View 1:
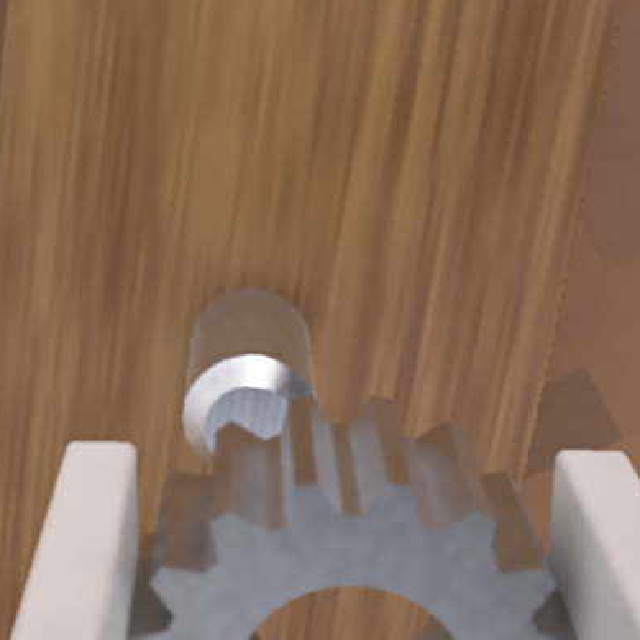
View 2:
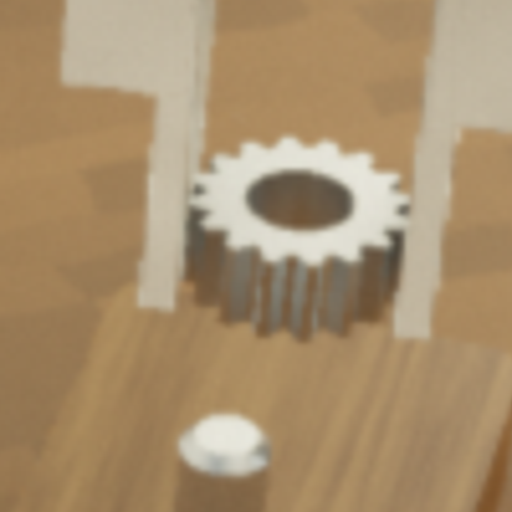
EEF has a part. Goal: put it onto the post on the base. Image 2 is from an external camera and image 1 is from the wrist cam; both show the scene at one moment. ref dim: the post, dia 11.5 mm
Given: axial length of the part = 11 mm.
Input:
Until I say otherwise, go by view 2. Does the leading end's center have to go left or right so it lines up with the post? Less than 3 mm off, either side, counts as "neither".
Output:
left
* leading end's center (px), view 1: [337, 579]
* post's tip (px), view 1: [250, 428]
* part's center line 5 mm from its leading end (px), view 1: [343, 624]
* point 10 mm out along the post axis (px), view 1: [250, 487]
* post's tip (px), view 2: [227, 435]
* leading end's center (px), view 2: [291, 278]
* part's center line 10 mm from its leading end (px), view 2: [299, 210]
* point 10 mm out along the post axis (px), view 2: [233, 370]
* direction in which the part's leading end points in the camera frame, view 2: [0.03, 0.76, 0.65]
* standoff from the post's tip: 24 mm
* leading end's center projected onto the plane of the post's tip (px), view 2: [273, 435]
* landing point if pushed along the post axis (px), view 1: [319, 418]
